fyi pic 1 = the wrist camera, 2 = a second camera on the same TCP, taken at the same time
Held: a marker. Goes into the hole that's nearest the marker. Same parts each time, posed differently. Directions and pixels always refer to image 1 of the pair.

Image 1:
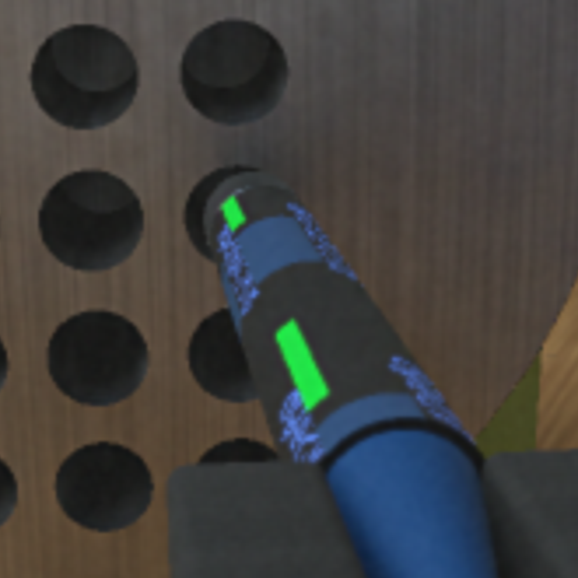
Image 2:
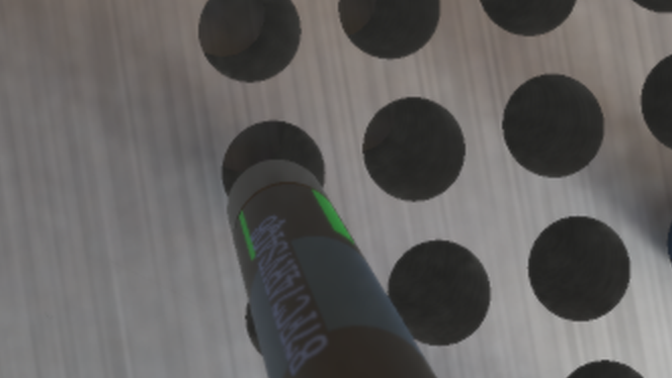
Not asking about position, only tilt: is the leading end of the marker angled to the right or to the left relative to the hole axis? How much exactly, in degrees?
Left, 2°
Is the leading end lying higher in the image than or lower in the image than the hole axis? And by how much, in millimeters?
Higher, 2.2 mm
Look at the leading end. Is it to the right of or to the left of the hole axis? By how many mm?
Right, 1.6 mm
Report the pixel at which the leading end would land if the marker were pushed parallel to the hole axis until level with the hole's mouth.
(248, 202)
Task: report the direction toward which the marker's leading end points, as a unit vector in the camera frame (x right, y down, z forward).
[-0.03, -0.36, 0.93]
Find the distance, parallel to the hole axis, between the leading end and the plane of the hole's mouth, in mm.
10.5 mm

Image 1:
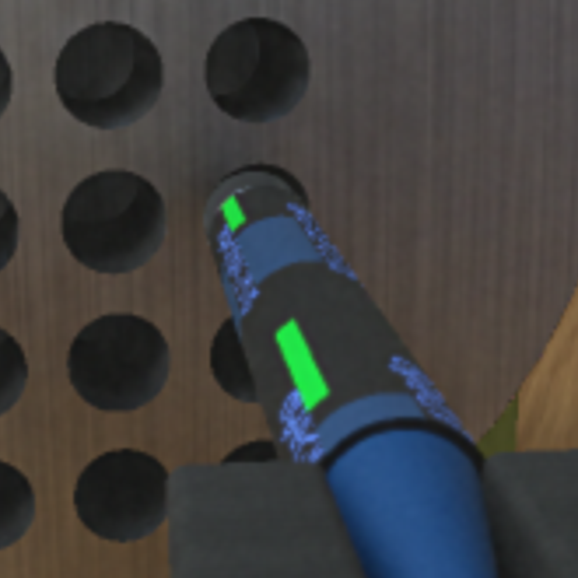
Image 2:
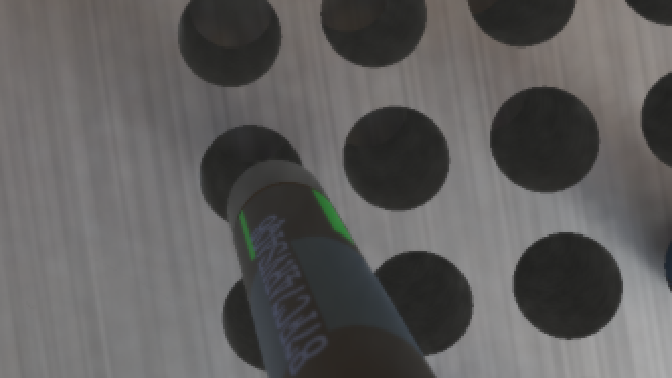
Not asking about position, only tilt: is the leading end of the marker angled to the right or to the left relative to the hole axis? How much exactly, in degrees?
Right, 5°
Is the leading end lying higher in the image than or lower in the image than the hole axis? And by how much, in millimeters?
Higher, 1.5 mm
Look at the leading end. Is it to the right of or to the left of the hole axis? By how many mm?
Left, 3.0 mm
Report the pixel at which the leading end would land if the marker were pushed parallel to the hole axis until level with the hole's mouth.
(239, 205)
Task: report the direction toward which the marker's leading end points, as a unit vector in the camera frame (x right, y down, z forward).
[-0.03, -0.36, 0.93]
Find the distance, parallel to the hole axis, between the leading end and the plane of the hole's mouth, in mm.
10.4 mm
